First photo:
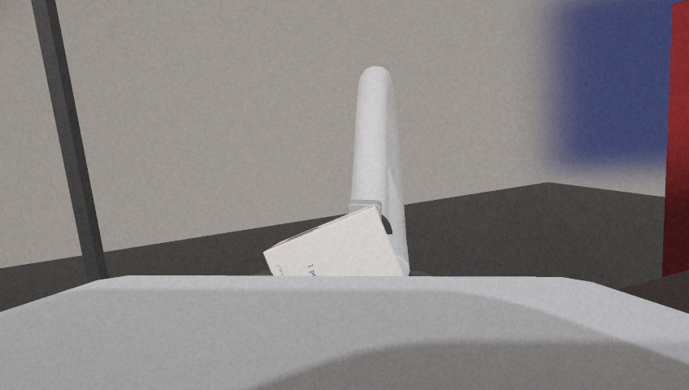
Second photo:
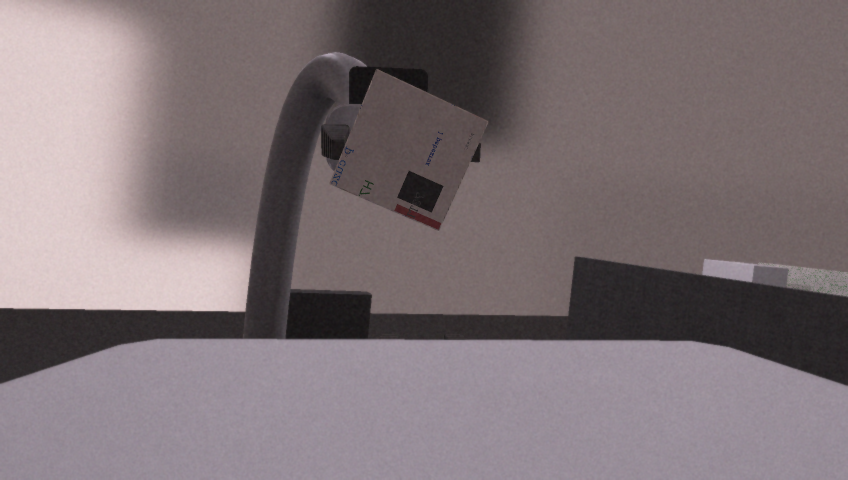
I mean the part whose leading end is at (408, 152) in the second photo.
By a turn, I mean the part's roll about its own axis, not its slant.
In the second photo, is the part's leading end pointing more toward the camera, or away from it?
Toward

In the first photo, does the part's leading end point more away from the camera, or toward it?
Away

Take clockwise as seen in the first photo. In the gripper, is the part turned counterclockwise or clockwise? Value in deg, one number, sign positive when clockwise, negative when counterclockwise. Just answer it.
-23

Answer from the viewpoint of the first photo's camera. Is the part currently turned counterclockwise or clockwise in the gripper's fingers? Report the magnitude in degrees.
23° counterclockwise
